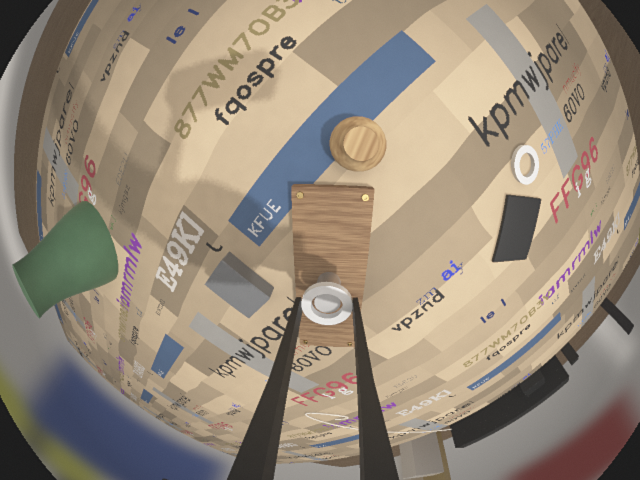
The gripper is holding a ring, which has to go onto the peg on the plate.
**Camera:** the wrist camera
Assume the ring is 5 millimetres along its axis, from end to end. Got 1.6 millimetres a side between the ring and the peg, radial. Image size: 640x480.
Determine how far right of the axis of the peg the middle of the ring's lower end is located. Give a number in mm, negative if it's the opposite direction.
-0.1
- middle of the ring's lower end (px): (327, 302)
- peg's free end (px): (327, 303)
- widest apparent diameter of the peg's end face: 26 px
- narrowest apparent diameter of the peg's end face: 20 px
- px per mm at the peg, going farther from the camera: 1.2
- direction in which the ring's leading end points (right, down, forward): [0.07, -0.38, 0.92]
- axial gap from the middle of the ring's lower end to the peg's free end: 0.6 mm
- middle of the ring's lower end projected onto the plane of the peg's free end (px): (327, 301)
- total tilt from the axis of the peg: 1.6 degrees
